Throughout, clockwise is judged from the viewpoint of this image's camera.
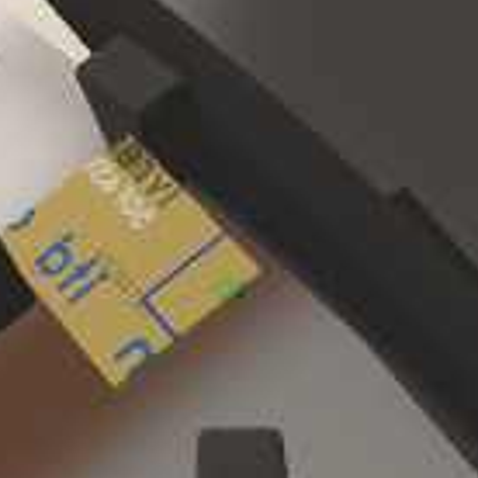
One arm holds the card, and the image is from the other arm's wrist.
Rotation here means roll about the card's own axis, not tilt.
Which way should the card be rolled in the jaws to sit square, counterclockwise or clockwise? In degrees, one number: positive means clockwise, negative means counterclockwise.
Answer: 5.0

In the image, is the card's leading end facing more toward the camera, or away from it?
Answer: Toward
